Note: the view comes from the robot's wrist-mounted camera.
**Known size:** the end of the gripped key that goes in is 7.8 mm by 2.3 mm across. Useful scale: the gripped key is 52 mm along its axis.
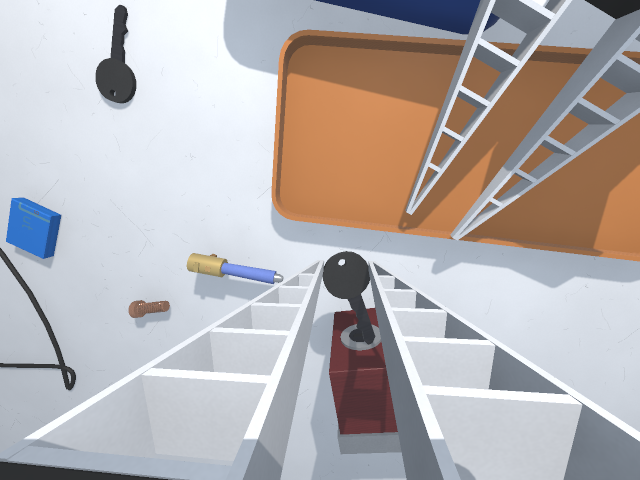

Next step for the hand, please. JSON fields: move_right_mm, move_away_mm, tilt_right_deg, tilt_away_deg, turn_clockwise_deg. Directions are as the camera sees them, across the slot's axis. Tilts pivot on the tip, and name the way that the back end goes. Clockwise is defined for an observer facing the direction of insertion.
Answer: {"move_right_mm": -4.0, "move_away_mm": 8.8, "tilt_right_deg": 10, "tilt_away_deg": 0, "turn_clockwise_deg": 12}

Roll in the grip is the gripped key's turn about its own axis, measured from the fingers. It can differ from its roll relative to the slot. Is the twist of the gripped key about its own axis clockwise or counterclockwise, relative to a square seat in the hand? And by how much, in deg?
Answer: Unclear from this view: somewhere between 13 degrees clockwise and 17 degrees counterclockwise. A closer look or another angle would help.
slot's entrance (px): [361, 334]
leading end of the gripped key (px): [369, 342]
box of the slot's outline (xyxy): [353, 332, 368, 337]
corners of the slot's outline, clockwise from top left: [353, 333], [368, 332], [368, 335], [353, 337]
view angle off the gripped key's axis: 56 degrees
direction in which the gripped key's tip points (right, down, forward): [0.33, 0.92, 0.20]
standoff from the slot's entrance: 0.4 mm
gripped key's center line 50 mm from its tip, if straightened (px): [357, 254]
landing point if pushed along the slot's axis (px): [369, 343]
